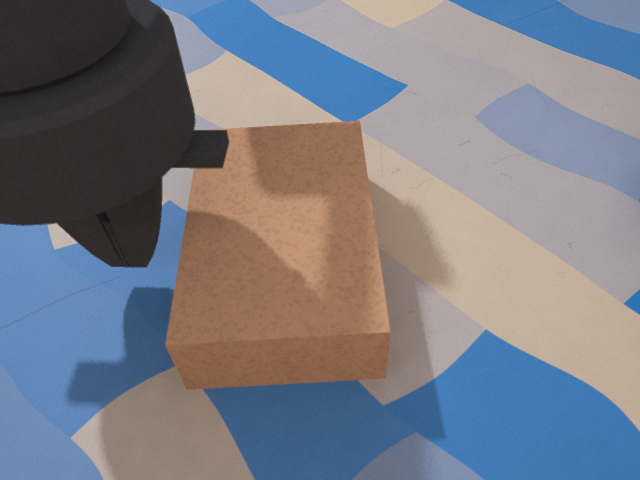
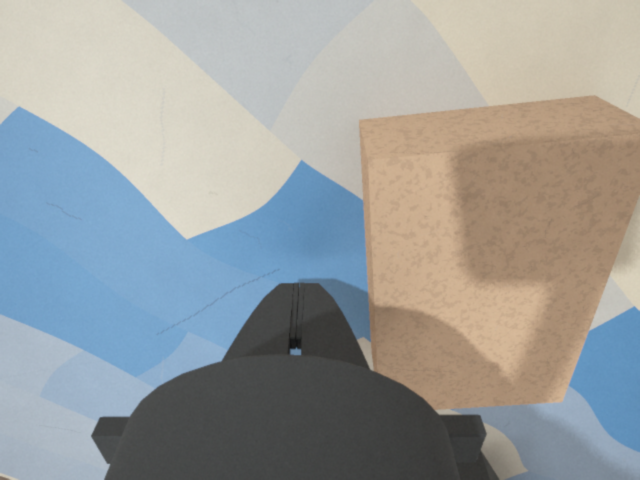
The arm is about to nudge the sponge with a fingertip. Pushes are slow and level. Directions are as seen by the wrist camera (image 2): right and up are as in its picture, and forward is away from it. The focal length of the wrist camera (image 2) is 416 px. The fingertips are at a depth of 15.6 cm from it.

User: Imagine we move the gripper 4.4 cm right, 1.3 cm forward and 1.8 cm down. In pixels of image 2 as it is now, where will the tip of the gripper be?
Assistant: (410, 329)

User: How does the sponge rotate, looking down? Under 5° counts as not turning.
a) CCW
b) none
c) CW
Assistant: a

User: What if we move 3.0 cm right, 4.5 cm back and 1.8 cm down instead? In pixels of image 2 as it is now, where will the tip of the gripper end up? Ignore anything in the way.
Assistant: (404, 373)
